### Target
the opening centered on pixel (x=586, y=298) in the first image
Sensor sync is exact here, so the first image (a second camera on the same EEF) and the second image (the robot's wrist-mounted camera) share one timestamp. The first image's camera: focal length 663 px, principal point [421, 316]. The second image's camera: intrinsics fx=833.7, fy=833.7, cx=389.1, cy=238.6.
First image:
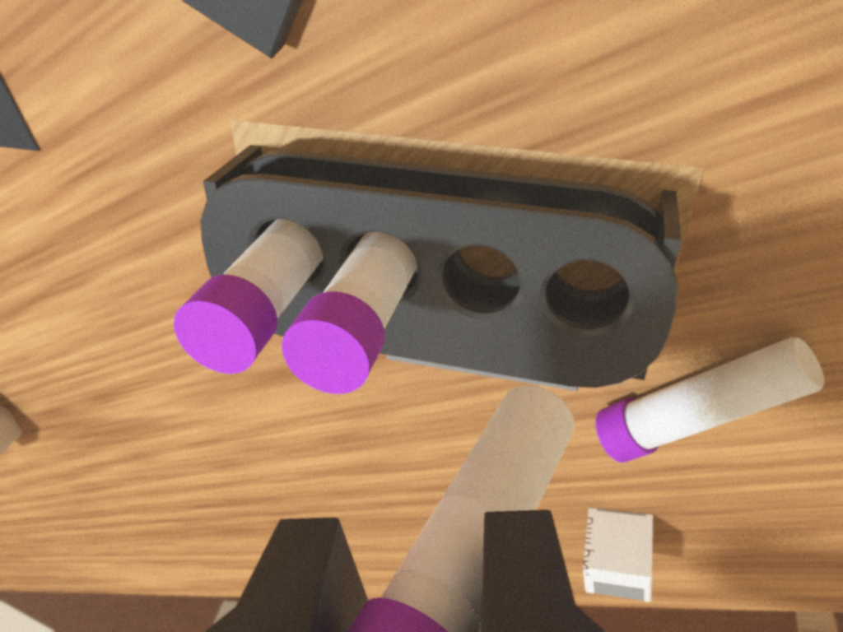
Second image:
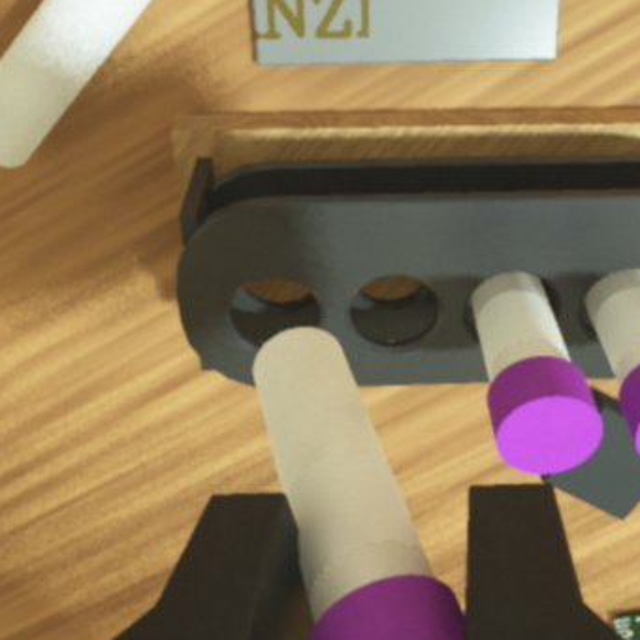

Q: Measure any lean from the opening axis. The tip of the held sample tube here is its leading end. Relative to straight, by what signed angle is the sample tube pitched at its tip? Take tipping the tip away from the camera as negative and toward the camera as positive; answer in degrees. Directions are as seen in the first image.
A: +2°

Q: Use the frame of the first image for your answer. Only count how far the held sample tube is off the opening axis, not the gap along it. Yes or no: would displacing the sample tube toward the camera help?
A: Yes

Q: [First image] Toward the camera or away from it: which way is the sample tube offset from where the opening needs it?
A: Away

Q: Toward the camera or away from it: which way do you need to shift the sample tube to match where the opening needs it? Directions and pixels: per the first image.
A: Toward

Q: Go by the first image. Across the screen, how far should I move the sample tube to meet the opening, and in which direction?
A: 5.6 mm to the right

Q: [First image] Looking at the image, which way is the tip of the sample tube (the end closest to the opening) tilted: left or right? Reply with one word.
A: right

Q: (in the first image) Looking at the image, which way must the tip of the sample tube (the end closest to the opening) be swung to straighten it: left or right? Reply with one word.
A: left

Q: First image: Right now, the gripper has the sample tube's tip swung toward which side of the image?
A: Right
